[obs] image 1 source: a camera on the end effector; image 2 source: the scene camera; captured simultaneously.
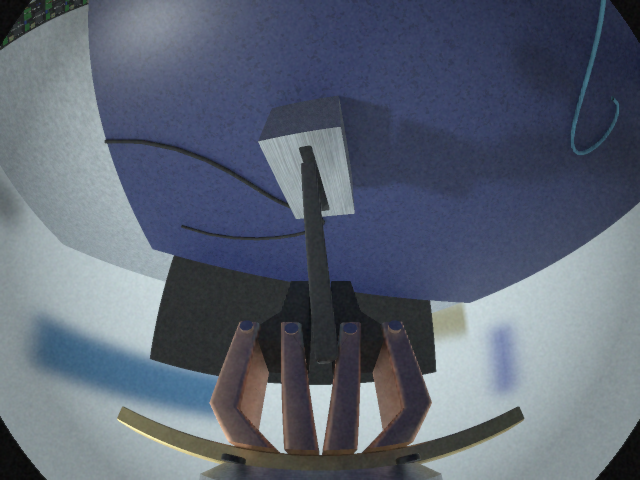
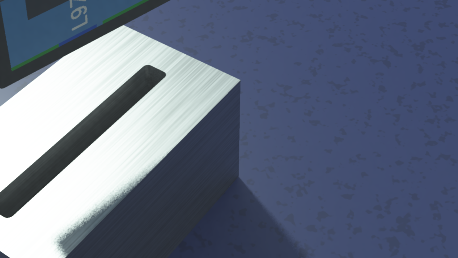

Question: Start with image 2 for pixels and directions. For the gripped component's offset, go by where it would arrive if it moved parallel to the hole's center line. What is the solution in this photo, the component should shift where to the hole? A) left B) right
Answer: A
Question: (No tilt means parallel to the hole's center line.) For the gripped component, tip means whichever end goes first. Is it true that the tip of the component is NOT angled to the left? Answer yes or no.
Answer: no
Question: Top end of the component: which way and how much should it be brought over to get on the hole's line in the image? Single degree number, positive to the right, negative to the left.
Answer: -5°
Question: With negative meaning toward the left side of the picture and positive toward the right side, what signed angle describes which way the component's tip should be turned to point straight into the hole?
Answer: +5°
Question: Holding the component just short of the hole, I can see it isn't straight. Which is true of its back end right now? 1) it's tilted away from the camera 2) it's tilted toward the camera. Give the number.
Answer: 2
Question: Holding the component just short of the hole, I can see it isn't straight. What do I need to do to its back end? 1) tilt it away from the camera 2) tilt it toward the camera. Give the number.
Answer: 1
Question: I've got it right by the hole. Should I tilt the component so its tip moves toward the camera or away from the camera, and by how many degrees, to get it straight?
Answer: Tip toward the camera, 6°
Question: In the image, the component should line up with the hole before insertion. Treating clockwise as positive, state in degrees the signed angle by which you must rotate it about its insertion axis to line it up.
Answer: -12°
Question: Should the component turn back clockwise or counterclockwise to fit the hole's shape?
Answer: counterclockwise
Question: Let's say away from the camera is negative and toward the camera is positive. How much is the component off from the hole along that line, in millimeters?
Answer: -7.8 mm
